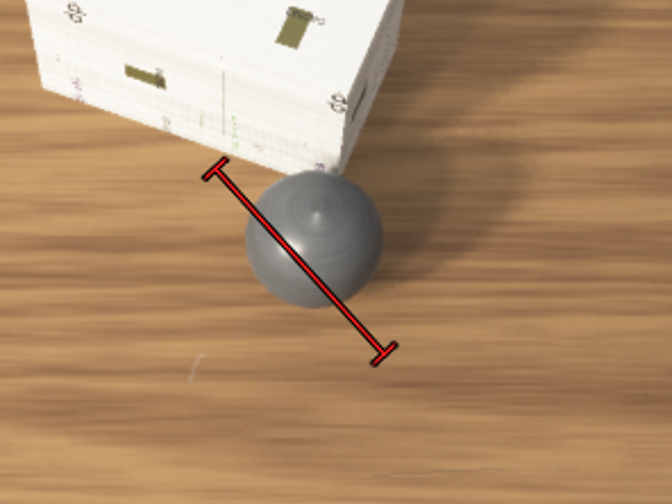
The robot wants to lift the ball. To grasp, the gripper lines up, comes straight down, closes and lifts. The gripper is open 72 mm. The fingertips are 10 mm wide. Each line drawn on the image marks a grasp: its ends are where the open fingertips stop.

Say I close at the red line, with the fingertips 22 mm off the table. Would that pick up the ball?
Yes.
